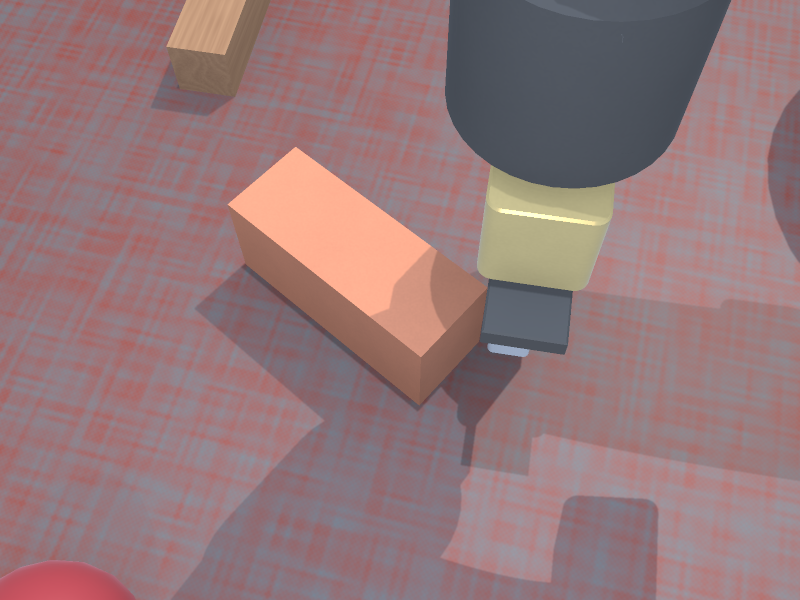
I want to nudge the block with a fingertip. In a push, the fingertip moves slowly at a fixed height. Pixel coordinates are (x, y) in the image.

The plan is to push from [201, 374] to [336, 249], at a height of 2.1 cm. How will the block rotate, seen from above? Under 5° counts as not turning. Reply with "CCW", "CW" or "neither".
CW
